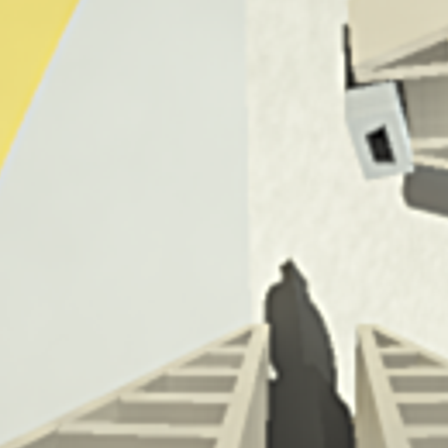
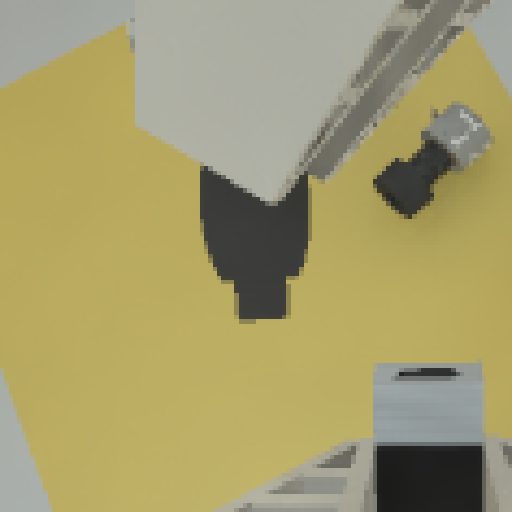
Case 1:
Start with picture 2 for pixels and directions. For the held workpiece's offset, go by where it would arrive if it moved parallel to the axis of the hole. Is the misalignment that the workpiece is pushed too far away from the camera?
Yes
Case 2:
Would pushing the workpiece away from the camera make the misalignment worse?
Yes
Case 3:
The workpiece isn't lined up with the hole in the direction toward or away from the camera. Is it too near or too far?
Too far
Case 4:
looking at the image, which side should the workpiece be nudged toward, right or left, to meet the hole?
right
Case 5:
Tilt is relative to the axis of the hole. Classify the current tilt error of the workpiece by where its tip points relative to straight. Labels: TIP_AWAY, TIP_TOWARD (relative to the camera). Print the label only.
TIP_AWAY
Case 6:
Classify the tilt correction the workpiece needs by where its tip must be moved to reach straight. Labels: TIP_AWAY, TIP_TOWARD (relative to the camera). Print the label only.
TIP_TOWARD
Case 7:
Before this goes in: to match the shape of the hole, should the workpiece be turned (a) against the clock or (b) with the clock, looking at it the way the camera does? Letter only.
b
